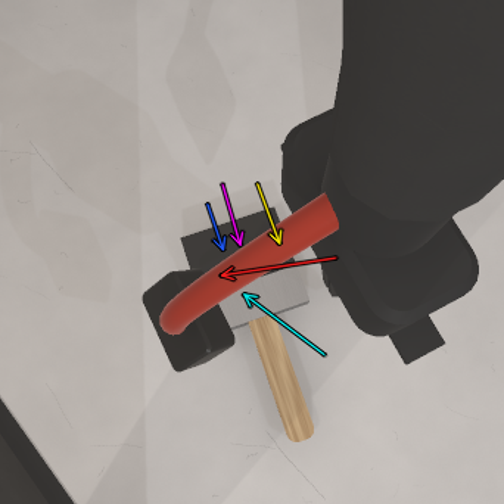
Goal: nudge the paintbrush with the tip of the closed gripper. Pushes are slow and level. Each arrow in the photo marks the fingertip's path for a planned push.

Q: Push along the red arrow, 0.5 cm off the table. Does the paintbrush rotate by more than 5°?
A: Yes.
